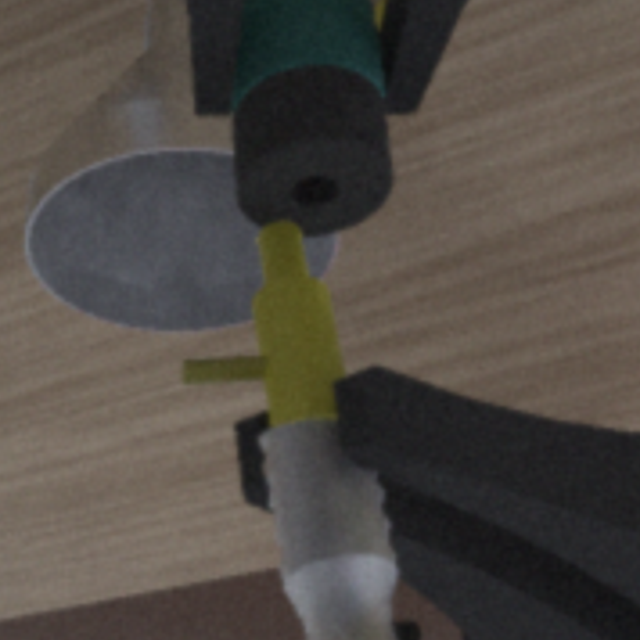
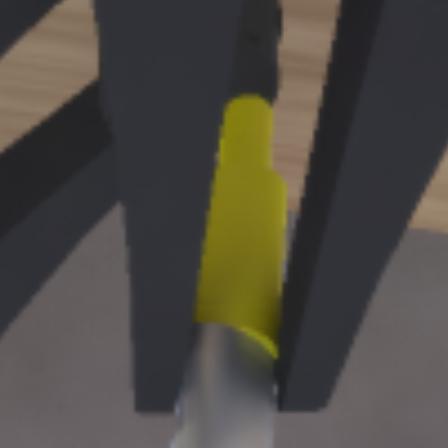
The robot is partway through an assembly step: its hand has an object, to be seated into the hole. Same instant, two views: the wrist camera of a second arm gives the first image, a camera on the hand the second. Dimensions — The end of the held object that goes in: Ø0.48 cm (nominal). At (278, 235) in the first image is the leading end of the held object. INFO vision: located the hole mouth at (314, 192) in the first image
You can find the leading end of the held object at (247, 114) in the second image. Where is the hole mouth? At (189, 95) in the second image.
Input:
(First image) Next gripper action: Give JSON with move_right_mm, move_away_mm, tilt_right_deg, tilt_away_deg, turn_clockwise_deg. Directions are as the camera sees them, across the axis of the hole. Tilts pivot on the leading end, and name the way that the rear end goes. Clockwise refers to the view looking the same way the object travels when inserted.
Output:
{"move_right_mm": 4.2, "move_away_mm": -3.4, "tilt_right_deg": -5, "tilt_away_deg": 4, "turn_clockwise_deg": 0}
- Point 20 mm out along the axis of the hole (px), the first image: (327, 352)
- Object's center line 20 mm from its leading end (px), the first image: (305, 385)
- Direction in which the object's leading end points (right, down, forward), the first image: [-0.09, -0.89, 0.46]
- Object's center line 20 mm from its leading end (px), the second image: (234, 297)
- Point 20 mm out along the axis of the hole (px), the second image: (198, 276)
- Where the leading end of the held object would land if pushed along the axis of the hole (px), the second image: (246, 91)
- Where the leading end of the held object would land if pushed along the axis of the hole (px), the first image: (277, 215)
